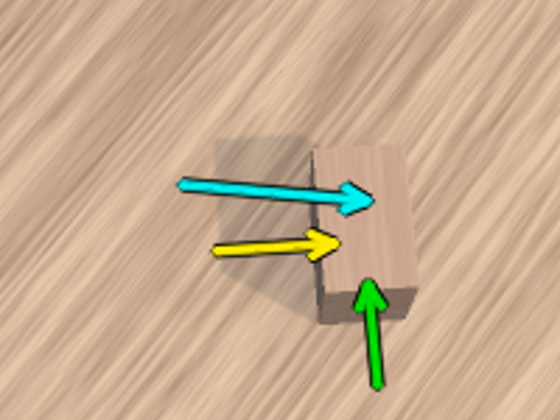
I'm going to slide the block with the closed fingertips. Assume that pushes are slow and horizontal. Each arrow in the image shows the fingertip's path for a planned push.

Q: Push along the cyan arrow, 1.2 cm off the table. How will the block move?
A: It slides, and turns clockwise by about 65° (seen from above).
